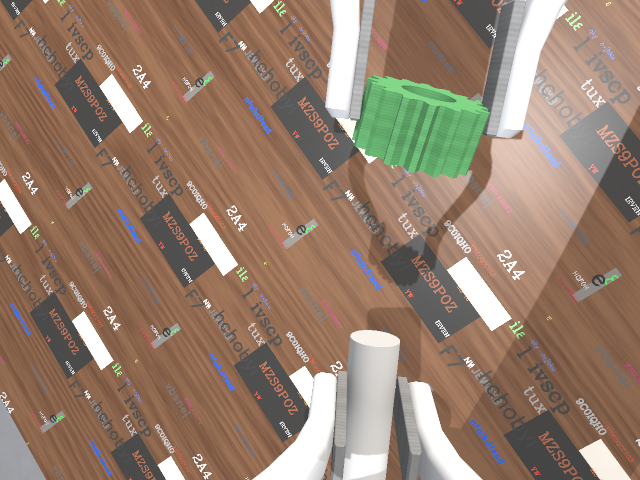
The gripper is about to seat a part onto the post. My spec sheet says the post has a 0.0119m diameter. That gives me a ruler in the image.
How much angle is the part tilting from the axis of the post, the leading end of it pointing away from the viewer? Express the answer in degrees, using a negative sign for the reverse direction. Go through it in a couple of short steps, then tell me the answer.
If it were straight, the part would be seen about 93° from end-on
It's seen about 75° from end-on
Its rear end leans 93 - 75 = 18° toward the viewer, so its leading end points away from the viewer
Answer: 18
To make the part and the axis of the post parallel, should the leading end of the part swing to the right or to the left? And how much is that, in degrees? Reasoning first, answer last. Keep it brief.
Leading end at [409, 153]
10 mm back along its center line: [423, 111]
If it were straight, that would be at [414, 109]
The difference has a component of 8.8 px to the right
At about 4.5 px/mm, that's 8.8 / 4.5 = 2.0 mm
Its rear end leans asin(2.0 / 10) = 12° that way, so its leading end points to the left
Answer: right, 12 degrees
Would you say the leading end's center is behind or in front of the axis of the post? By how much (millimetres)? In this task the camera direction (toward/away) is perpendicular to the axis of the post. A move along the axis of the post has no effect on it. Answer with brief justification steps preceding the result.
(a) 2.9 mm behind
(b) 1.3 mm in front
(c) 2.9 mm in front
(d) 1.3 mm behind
Leading end at [409, 153], post at [375, 338]
Gap along the axis ≈ 44.0 mm
Pushed straight on, it lands at [390, 336]
Its miss has a component of 3.8 px away from the viewer
Scale that way ≈ 1.32 px/mm
Offset = 3.8 / 1.32 = 2.9 mm
Answer: a
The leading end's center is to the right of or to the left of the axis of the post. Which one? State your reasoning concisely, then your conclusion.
Leading end at [409, 153], post at [375, 338]
Gap along the axis ≈ 44.0 mm
Pushed straight on, it lands at [390, 336]
Its miss has a component of 15.4 px to the right
Scale that way ≈ 4.19 px/mm
Offset = 15.4 / 4.19 = 3.7 mm
Answer: right
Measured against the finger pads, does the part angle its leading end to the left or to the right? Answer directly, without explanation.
left
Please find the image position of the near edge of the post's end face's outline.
[373, 346]
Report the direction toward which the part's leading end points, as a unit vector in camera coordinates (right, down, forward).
[-0.22, 0.86, 0.45]
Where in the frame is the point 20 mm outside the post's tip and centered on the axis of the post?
[383, 256]
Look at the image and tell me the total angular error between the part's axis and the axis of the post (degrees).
21 degrees
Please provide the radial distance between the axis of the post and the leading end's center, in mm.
4.7 mm
